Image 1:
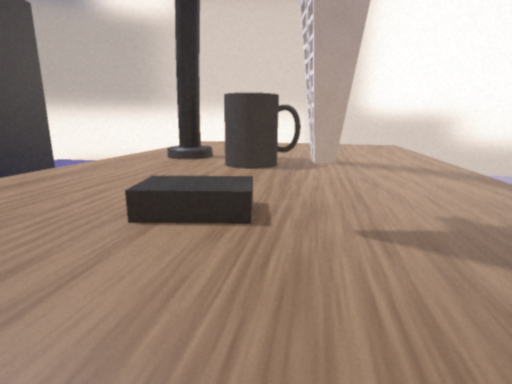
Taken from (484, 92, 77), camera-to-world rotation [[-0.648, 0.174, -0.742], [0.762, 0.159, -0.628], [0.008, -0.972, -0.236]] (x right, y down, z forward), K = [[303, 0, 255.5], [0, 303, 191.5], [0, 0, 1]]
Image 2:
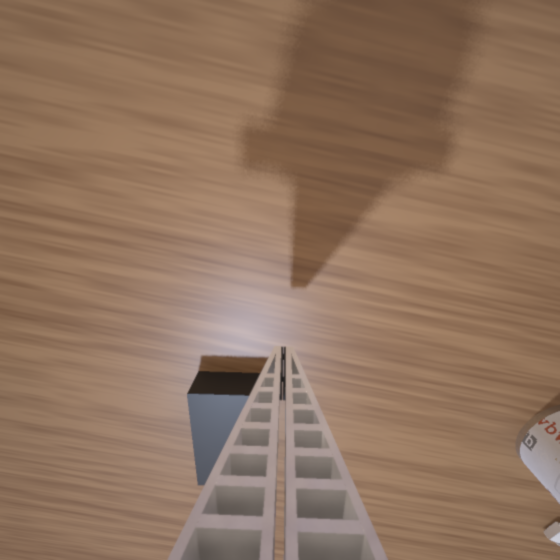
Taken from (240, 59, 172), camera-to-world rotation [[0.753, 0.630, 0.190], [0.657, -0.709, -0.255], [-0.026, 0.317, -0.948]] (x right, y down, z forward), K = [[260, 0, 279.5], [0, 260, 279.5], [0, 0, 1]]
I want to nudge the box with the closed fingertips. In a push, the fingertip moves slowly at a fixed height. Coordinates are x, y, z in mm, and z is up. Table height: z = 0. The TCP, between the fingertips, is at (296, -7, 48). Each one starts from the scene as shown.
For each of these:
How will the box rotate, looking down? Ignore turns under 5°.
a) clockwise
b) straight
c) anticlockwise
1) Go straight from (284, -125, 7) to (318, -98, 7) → a
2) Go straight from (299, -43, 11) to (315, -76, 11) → b
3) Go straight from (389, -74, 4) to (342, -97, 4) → b
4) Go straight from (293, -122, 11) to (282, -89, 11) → a
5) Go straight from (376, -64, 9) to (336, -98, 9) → b
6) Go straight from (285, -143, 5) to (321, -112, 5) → b
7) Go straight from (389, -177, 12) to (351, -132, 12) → b
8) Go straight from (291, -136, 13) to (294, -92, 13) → a
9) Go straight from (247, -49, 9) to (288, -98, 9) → c
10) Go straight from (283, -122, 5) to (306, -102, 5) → a
